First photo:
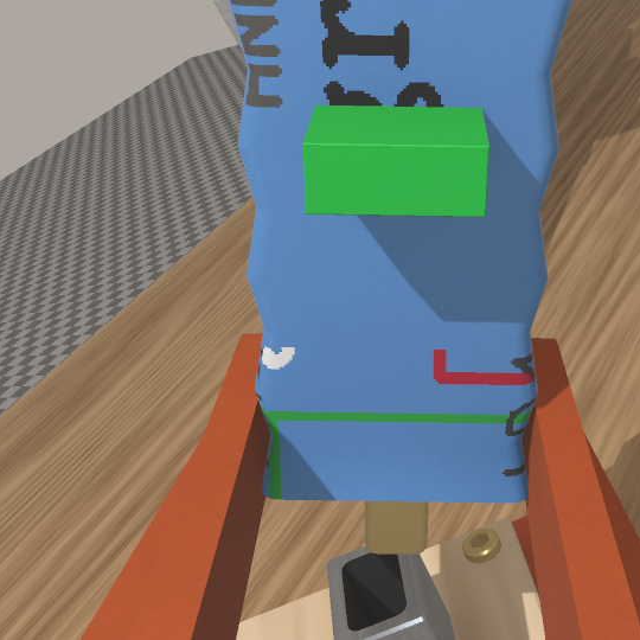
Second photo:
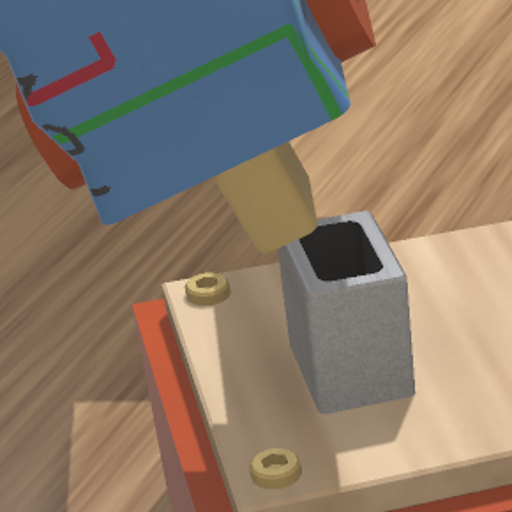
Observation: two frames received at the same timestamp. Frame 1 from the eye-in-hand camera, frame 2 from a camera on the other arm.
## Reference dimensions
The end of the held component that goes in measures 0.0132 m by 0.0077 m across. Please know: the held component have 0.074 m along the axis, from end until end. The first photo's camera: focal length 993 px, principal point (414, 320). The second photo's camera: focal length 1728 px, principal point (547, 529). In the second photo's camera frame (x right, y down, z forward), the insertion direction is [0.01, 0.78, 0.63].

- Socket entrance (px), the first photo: (372, 586)
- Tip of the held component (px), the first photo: (397, 521)
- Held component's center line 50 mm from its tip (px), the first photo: (400, 147)
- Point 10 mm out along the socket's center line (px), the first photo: (343, 531)
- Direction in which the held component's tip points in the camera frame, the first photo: [-0.02, 0.88, 0.47]
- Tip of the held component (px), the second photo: (285, 216)
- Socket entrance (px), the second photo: (339, 250)
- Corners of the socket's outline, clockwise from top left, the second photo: (294, 230), (357, 219), (386, 271), (319, 283)
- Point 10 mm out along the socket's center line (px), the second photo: (331, 175)
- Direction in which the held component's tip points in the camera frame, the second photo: [0.37, 0.67, 0.65]
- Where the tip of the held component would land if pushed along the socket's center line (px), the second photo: (291, 267)
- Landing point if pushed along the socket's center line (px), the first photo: (415, 559)
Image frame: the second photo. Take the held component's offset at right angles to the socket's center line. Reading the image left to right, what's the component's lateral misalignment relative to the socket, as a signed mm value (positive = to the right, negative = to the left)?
-6 mm
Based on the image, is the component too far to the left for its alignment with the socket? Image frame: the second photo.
Yes
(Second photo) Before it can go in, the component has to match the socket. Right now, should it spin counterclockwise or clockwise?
counterclockwise
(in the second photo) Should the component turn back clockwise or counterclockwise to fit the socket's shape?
counterclockwise
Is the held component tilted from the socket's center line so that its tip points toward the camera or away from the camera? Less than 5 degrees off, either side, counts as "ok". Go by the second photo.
ok
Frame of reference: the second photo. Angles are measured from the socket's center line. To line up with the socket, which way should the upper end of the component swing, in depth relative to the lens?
Away from the lens
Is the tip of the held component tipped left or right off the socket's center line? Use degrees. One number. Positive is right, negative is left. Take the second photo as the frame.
+21
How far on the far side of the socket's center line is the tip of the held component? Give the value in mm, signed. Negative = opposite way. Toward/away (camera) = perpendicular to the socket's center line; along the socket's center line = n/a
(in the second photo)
-3
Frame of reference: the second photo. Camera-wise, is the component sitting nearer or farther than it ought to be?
nearer
